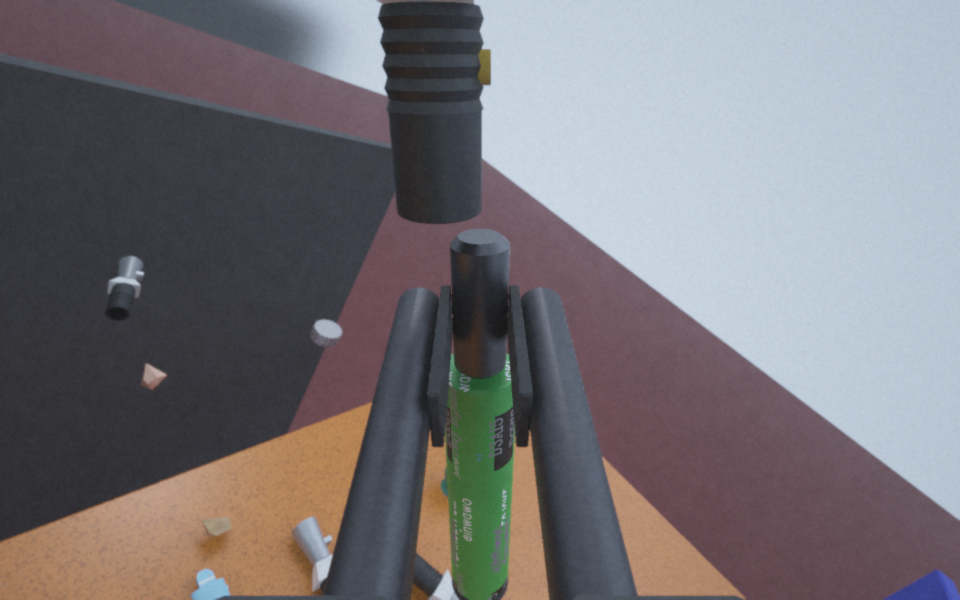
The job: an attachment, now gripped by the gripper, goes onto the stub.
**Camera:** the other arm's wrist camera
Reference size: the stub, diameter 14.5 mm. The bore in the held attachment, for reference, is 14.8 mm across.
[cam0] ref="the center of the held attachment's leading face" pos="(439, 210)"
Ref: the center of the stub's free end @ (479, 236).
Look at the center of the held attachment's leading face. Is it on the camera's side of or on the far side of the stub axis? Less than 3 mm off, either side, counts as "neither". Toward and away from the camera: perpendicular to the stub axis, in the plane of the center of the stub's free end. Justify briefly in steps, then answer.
Leading end at (439, 210), stub at (479, 236)
Gap along the axis ≈ 7.7 mm
Pushed straight on, it lands at (441, 243)
Its miss has a component of 6.7 px towards the camera
Scale that way ≈ 1.54 px/mm
Offset = 6.7 / 1.54 = 4.4 mm
Final answer: Camera's side

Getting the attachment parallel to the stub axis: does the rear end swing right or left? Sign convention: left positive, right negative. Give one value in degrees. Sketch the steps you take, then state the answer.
Leading end at (439, 210)
30 mm back along its center line: (433, 57)
If it were straight, that would be at (433, 57)
The difference has a component of 0.0 px left
At about 5.27 px/mm, that's 0.0 / 5.27 = 0.0 mm
Its rear end leans asin(0.0 / 30) = 0° that way
Final answer: 0
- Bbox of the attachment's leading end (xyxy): [397, 199, 481, 224]
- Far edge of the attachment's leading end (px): (440, 198)
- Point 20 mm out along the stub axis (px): (479, 149)
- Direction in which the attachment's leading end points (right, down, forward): [0.00, 0.88, 0.48]
